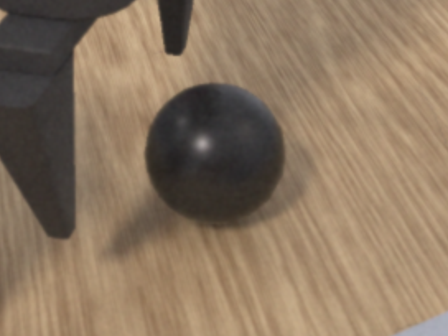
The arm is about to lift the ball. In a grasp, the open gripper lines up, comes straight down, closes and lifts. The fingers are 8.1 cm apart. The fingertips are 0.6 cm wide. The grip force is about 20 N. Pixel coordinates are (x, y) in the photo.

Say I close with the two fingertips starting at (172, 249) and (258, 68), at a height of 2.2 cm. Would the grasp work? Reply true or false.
true
